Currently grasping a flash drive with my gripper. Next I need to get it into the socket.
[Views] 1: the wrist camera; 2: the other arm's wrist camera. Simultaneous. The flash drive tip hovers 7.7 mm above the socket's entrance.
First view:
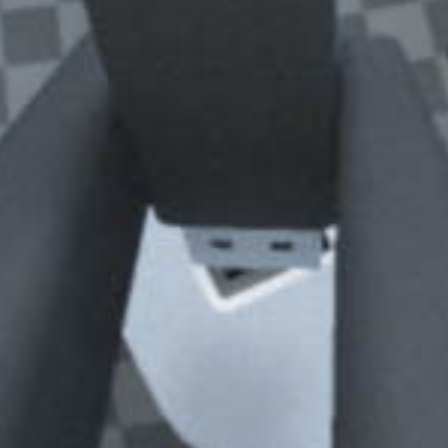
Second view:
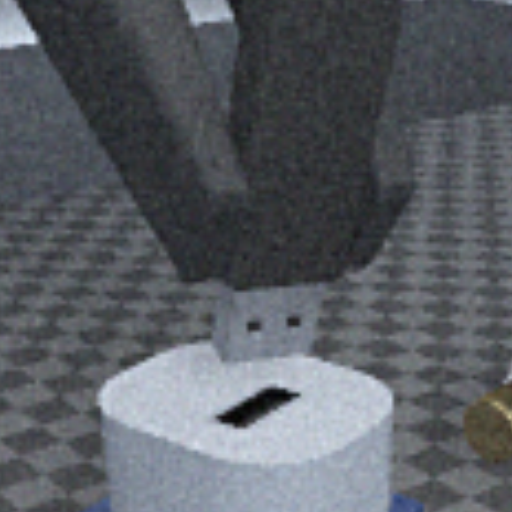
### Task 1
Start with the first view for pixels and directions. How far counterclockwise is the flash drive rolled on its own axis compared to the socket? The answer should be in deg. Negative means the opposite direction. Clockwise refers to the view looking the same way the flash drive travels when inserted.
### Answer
-29
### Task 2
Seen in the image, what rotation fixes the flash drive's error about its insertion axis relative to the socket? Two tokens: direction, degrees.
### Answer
anticlockwise 29
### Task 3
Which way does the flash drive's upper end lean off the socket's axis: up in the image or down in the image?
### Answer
up
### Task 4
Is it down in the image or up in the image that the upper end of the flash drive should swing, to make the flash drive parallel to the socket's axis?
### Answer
down
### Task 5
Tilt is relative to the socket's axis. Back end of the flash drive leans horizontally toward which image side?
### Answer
Left
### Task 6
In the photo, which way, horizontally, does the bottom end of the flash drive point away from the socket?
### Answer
Right
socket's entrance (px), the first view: (267, 253)
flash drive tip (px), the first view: (257, 248)
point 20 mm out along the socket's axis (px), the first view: (265, 227)
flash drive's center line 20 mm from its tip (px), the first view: (239, 147)
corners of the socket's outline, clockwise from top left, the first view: (199, 257), (310, 205), (334, 248), (222, 302)
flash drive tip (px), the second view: (260, 349)
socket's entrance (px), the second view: (257, 406)
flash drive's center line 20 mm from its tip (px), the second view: (286, 209)
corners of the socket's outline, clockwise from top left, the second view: (211, 419), (271, 384), (302, 394), (243, 430)
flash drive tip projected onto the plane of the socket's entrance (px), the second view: (262, 404)
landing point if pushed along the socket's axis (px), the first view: (259, 257)
